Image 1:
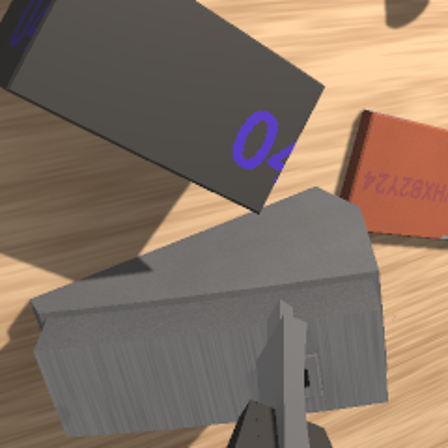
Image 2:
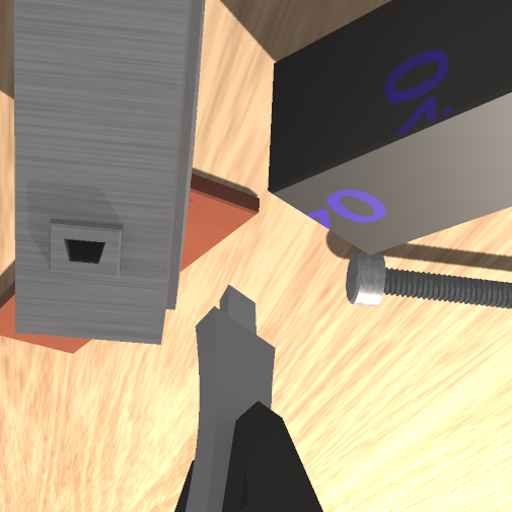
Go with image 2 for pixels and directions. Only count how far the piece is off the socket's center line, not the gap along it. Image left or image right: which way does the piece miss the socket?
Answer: Image right
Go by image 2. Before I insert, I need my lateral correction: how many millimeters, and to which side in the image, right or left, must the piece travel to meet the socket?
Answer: 25.6 mm, left
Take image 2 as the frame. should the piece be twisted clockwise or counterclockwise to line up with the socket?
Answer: counterclockwise
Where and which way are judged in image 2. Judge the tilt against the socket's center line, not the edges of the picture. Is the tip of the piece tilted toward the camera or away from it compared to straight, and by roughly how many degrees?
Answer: Away from the camera, 2°
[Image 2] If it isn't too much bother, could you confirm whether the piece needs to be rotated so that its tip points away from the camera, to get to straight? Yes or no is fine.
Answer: No
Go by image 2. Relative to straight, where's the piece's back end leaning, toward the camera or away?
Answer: It's leaning toward the camera.
